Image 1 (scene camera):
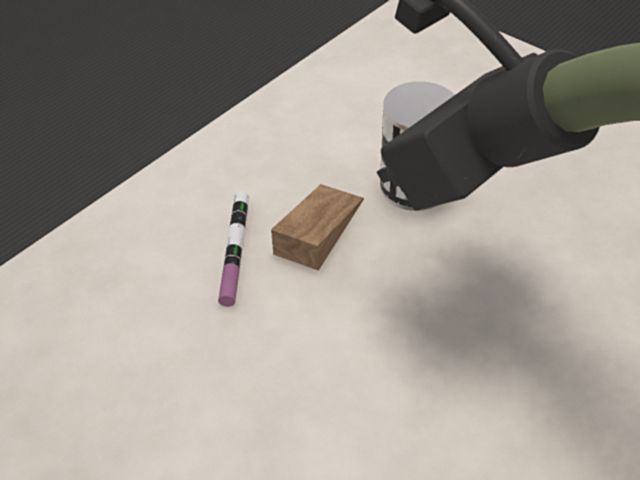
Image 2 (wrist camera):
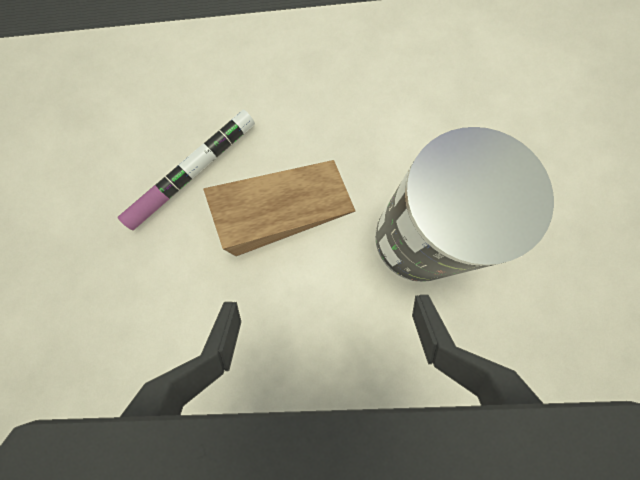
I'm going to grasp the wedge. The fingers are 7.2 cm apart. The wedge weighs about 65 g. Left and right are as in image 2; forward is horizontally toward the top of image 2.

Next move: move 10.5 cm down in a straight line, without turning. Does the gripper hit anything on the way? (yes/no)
no
